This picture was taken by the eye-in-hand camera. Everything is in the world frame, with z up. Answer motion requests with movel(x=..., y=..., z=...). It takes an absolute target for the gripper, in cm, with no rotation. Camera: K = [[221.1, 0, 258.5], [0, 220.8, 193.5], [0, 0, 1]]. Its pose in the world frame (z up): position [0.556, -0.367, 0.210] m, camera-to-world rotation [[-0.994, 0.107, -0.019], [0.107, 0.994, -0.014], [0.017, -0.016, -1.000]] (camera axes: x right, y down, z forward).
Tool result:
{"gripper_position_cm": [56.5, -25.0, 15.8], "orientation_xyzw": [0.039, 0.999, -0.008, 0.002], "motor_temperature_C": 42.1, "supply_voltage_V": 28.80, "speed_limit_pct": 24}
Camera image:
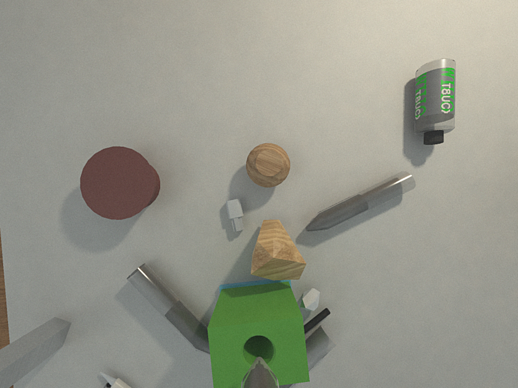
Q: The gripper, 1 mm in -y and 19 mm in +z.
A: movel(x=56.5, y=-25.1, z=17.7)

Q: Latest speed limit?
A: 24%
